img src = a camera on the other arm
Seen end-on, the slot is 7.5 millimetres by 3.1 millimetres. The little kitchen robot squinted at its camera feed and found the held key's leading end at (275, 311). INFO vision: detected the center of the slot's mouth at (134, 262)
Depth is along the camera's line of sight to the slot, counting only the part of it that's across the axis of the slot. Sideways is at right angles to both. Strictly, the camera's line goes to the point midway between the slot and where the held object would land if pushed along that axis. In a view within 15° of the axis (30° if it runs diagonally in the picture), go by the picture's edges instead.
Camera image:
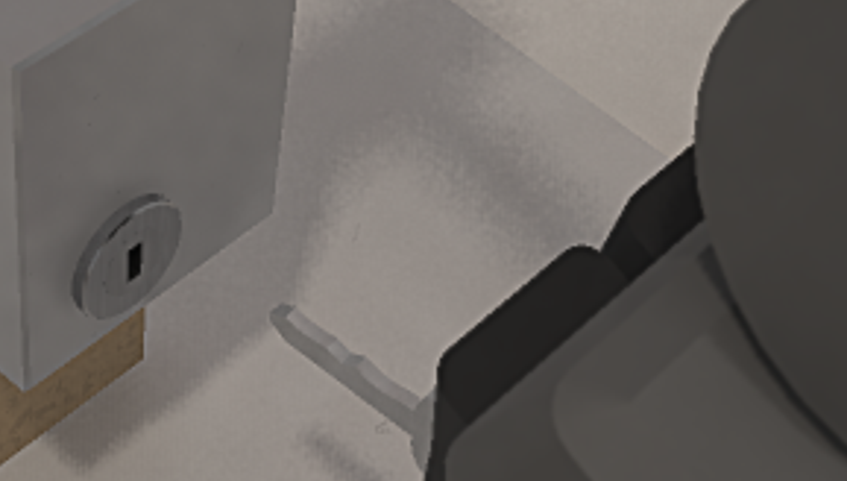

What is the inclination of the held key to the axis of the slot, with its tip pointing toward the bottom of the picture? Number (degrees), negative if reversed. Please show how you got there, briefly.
Tip at (275, 311)
20 mm back along its center line: (379, 389)
If it were straight, that would be at (379, 389)
The difference has a component of 0.0 px toward the bottom of the picture
At about 7.02 px/mm, that's 0.0 / 7.02 = 0.0 mm
Its back end leans asin(0.0 / 20) = 0° that way
Answer: 0
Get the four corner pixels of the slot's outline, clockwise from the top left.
(127, 250), (141, 240), (140, 273), (126, 283)
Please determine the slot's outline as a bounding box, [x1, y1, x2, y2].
[126, 240, 141, 283]
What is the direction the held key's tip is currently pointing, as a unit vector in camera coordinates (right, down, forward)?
[-0.68, -0.53, 0.51]
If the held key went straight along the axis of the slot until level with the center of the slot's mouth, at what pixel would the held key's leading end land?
(159, 225)
